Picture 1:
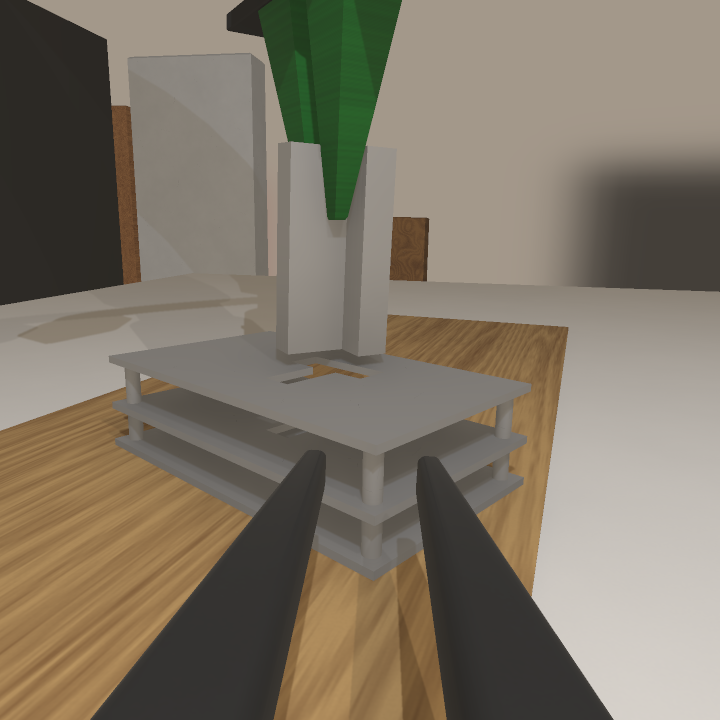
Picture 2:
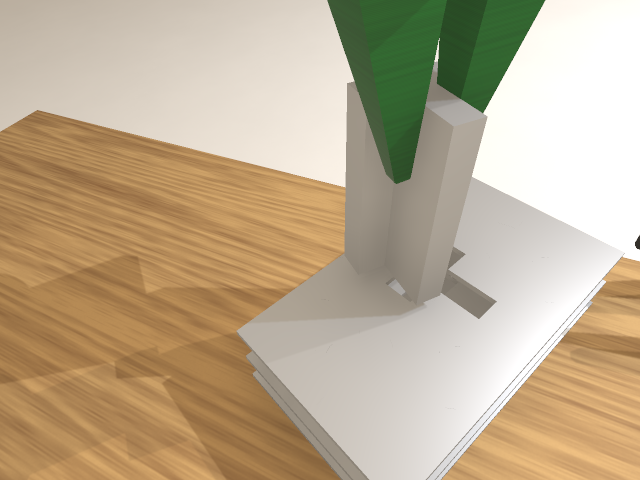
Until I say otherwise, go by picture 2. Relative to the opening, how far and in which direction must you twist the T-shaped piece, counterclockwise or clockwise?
Twist it 16° counterclockwise.

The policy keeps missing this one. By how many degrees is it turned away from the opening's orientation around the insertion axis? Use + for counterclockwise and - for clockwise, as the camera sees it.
-16°

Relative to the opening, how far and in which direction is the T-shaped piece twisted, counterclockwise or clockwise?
It's twisted 16° clockwise.

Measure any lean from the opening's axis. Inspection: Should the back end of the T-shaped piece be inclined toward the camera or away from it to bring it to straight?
The back end should be inclined 2° toward the camera.

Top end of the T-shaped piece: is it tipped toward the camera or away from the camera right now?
away

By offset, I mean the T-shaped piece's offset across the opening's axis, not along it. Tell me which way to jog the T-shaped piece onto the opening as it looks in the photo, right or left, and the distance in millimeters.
Right, 16.6 millimeters

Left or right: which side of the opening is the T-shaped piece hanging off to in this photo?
left

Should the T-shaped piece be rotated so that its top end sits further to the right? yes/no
no

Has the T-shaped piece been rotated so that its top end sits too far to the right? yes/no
yes

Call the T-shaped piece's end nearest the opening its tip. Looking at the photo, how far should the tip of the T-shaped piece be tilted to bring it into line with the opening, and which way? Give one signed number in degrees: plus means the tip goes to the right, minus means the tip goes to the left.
2°
